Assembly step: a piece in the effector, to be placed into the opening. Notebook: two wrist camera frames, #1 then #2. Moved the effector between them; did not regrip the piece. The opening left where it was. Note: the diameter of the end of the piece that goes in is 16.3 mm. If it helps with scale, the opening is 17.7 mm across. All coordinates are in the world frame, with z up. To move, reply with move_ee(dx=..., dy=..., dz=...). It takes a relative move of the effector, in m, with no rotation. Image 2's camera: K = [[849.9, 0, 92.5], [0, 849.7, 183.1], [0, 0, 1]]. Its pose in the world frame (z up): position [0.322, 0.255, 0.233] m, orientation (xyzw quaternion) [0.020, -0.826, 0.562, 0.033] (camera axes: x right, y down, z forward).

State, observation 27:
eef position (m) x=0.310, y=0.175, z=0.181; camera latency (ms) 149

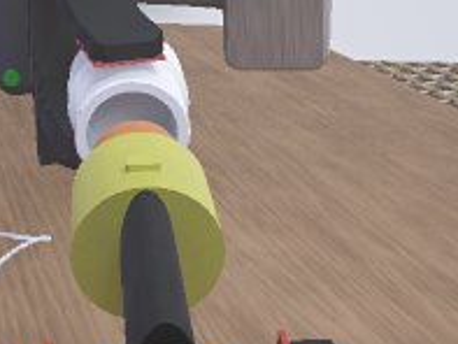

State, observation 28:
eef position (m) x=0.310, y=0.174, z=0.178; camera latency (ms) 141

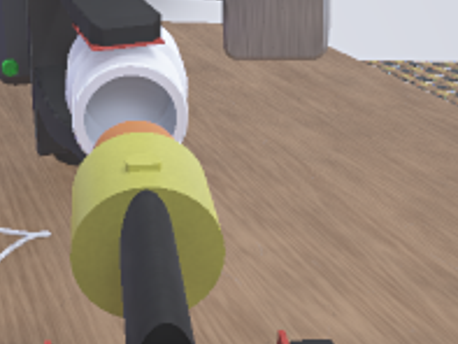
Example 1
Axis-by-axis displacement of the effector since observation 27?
x=0.000, y=-0.001, z=-0.003
